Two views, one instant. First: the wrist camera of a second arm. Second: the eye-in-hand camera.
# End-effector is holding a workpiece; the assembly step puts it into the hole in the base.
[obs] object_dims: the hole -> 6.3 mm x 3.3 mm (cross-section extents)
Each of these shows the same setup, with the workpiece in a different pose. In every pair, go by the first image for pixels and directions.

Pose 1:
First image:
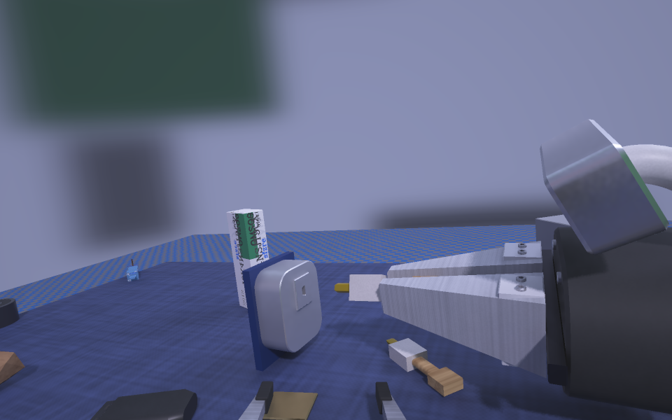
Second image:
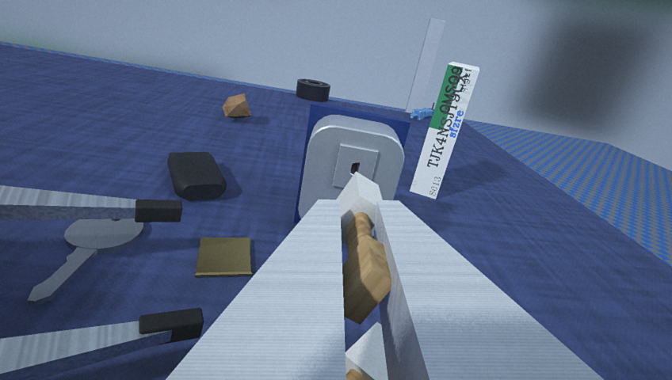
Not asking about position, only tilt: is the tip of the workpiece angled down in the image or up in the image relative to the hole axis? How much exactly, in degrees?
3° down

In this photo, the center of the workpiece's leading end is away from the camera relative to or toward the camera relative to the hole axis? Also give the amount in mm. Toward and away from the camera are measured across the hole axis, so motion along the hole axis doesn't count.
3.3 mm toward

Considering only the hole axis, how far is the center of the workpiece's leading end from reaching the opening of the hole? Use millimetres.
24.0 mm

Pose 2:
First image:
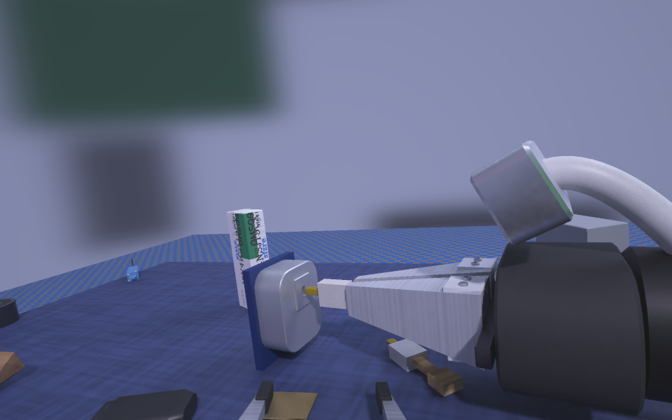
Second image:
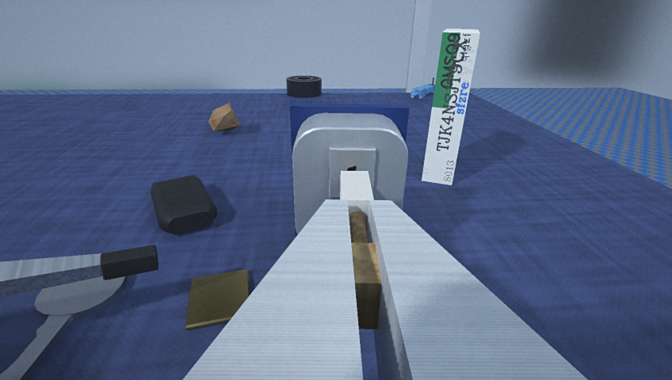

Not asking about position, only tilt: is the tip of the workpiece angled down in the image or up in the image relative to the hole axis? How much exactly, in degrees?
0°

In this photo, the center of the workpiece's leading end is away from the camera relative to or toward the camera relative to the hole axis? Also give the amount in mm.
0.0 mm

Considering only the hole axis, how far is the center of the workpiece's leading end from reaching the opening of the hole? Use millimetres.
1.8 mm

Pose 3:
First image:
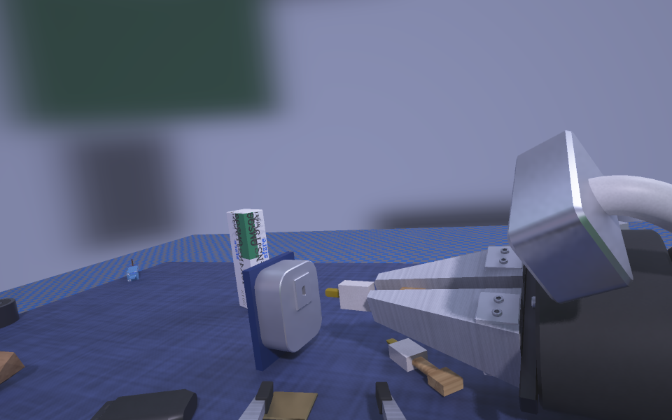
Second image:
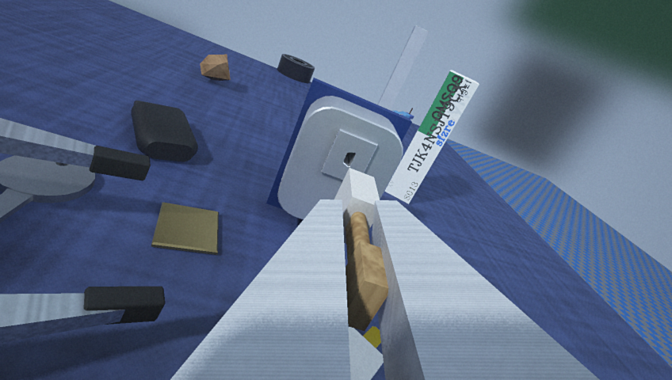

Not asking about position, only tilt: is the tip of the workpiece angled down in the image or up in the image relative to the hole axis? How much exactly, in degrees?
0°

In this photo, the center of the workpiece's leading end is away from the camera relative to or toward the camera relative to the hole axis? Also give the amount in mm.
0.1 mm away

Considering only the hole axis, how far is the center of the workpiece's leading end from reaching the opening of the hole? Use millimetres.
16.0 mm

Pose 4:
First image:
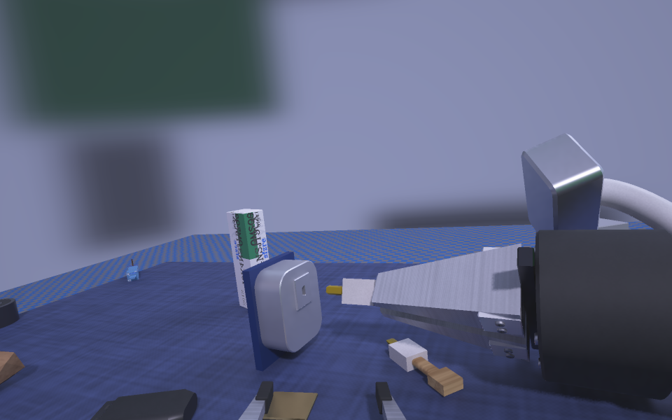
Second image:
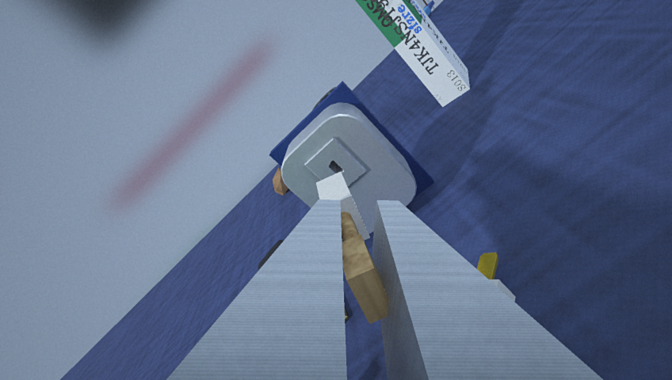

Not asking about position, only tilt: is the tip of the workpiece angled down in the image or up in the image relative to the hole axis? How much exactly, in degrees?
1° down

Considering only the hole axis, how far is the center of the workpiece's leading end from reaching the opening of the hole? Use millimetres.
16.5 mm

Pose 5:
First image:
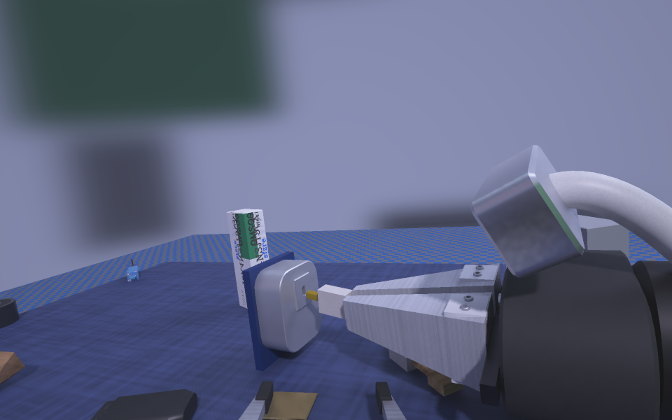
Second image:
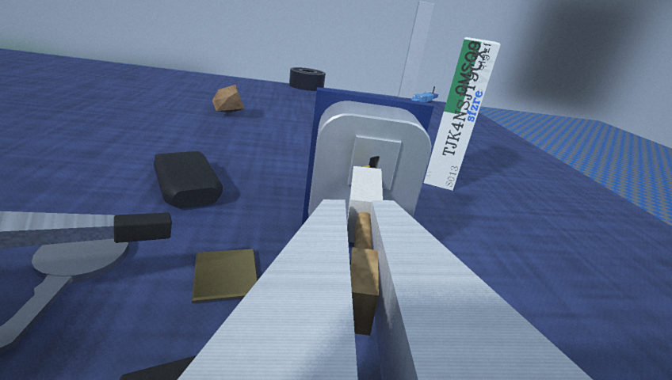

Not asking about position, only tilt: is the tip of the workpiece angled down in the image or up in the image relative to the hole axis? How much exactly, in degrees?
6° up

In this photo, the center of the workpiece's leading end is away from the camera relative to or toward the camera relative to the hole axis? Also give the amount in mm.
2.6 mm toward

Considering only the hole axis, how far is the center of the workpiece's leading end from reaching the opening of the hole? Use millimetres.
4.3 mm

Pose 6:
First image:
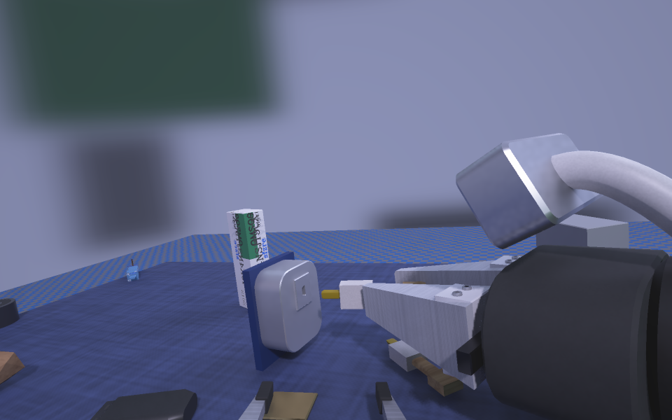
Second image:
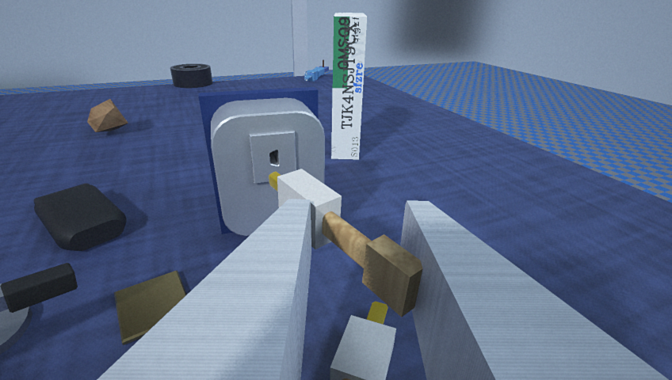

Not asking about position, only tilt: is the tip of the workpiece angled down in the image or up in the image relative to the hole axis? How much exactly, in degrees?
6° down

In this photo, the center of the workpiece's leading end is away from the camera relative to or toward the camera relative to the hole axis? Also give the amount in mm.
3.0 mm toward

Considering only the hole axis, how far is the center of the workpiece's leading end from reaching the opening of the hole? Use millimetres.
15.1 mm
